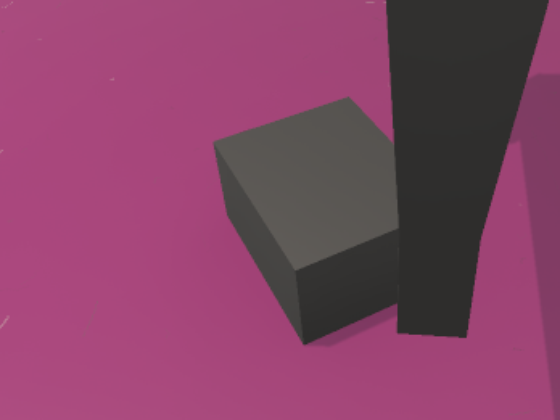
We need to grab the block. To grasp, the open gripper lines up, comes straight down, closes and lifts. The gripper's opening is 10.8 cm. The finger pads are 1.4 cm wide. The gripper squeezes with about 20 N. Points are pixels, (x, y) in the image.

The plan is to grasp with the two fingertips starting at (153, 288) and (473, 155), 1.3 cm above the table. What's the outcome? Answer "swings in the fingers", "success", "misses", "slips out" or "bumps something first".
success
